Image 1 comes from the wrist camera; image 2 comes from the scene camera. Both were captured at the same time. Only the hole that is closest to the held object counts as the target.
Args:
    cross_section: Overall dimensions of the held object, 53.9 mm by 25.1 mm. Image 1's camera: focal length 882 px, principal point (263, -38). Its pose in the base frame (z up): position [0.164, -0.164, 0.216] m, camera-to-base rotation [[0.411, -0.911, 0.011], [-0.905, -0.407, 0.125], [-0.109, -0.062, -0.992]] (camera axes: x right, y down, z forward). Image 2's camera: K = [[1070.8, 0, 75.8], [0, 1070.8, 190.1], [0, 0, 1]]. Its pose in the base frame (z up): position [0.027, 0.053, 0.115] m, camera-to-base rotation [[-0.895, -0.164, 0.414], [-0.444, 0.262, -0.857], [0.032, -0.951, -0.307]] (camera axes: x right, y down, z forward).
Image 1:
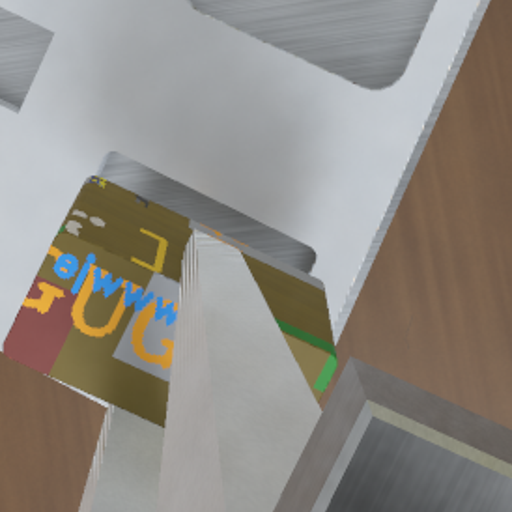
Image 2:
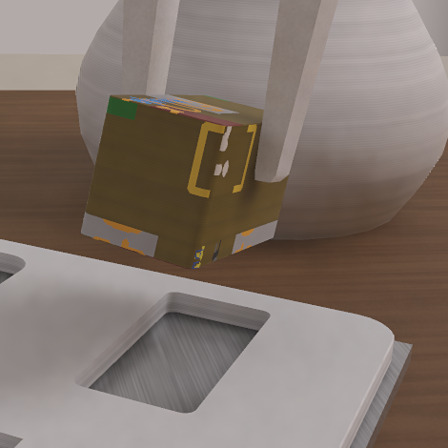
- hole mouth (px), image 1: (189, 250)
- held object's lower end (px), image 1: (183, 280)
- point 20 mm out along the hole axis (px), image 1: (170, 275)
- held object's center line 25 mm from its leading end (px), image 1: (172, 346)
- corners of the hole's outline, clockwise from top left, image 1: (107, 147), (320, 251), (273, 357), (61, 249)
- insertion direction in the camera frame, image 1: [0.11, 0.06, 0.99]
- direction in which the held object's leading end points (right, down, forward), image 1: [-0.01, -0.11, 0.99]
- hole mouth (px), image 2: (179, 345)
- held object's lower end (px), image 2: (184, 235)
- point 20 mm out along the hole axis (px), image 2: (185, 260)
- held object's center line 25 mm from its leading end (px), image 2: (210, 123)
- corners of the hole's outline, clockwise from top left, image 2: (69, 383), (169, 290), (273, 312), (191, 415)
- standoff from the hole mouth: 24 mm
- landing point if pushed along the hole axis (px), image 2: (177, 338)
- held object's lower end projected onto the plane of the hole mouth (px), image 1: (203, 249)
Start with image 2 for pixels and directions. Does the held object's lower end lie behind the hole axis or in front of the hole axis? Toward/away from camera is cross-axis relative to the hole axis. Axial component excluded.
behind
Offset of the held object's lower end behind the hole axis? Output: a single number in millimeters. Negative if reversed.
3
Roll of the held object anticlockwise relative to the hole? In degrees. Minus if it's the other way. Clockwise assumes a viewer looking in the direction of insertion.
-2.3
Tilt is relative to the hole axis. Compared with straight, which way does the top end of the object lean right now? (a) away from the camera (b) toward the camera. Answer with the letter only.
a
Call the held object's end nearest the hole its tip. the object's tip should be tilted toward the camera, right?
no
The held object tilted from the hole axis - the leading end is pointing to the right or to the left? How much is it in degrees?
left, 9.0°
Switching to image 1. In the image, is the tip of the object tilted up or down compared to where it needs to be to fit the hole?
up
